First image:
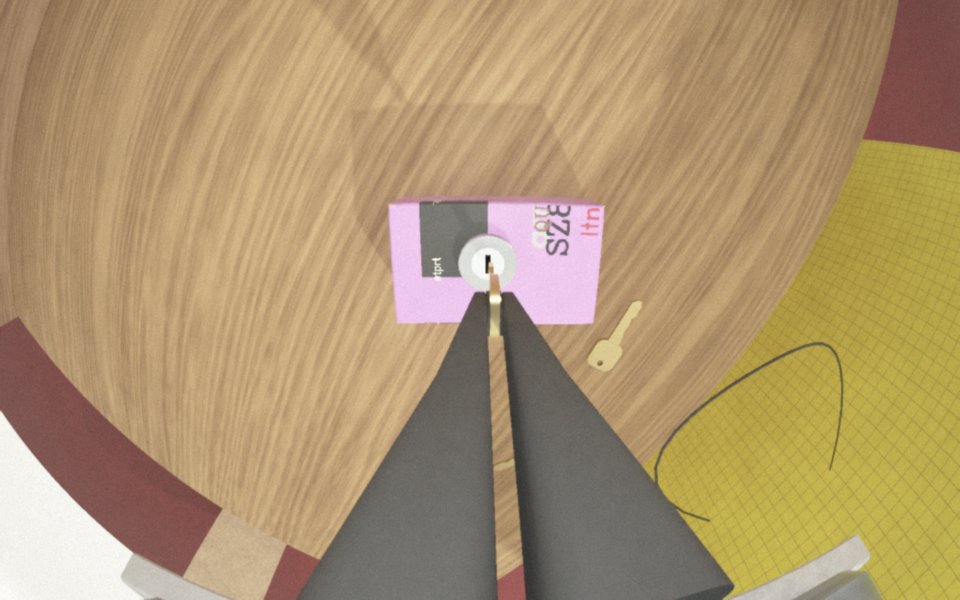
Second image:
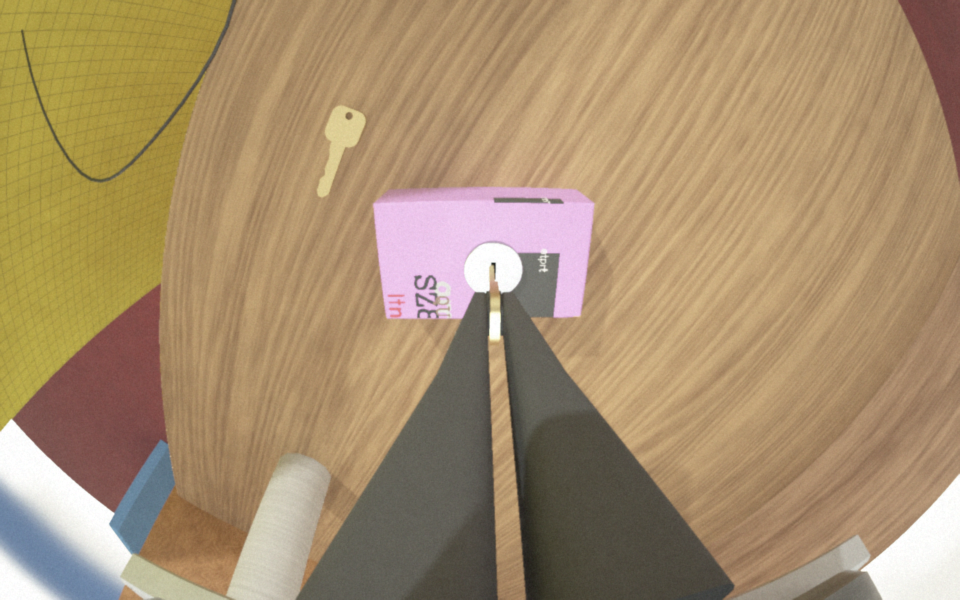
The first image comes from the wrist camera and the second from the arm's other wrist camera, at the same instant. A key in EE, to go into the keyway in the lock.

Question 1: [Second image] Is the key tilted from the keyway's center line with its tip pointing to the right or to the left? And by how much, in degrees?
0 degrees
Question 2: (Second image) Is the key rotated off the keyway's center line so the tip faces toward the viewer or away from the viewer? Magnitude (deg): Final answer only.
away, 4 degrees
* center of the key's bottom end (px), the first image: (490, 266)
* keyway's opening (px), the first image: (487, 264)
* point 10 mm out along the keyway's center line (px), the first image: (488, 270)
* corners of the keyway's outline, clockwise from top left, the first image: (485, 254), (490, 254), (490, 273), (485, 273)
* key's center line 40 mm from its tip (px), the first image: (494, 306)
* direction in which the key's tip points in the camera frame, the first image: [0.00, -0.41, 0.91]
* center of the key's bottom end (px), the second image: (490, 272)
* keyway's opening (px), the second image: (493, 271)
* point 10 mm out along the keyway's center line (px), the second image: (494, 280)
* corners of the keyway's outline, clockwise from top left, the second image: (490, 261), (496, 261), (496, 280), (490, 280)
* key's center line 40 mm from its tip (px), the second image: (494, 313)
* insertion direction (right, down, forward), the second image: [-0.02, -0.47, 0.88]
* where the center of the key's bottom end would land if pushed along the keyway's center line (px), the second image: (490, 270)
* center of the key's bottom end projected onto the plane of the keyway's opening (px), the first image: (490, 265)
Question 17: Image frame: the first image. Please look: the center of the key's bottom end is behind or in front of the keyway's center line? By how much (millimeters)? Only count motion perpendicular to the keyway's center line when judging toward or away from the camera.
behind, 1 mm
